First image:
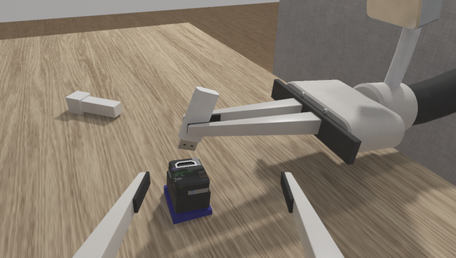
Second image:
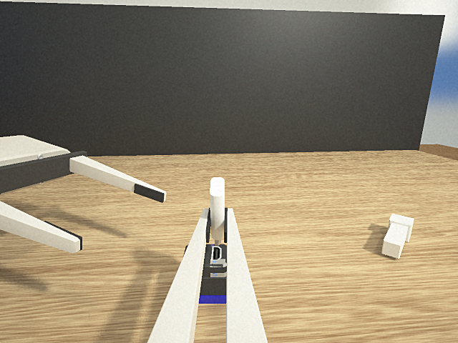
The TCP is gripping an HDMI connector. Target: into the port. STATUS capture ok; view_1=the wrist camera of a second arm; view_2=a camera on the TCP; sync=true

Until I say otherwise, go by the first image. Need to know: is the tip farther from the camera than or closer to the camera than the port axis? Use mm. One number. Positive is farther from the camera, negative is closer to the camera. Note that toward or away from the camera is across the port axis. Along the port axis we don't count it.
+1.4

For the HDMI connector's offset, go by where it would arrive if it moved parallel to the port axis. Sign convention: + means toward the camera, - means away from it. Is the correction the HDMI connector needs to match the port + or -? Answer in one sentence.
The correction is +.

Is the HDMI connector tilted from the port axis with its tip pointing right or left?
left

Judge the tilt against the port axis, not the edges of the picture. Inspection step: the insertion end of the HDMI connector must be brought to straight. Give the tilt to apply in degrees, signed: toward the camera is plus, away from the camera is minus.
-5°
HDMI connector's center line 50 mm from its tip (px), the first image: [207, 90]
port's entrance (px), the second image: [216, 253]
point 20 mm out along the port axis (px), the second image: [216, 230]
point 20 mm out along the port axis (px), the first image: [186, 142]
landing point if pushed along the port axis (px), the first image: [185, 162]
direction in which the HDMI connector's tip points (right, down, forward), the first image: [-0.37, 0.86, 0.35]
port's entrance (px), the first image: [185, 163]
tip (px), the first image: [185, 148]
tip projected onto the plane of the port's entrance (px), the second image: [218, 253]

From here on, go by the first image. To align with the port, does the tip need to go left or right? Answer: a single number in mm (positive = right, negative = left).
+0.5
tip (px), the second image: [218, 237]
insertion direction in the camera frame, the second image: [0.00, 0.93, 0.36]
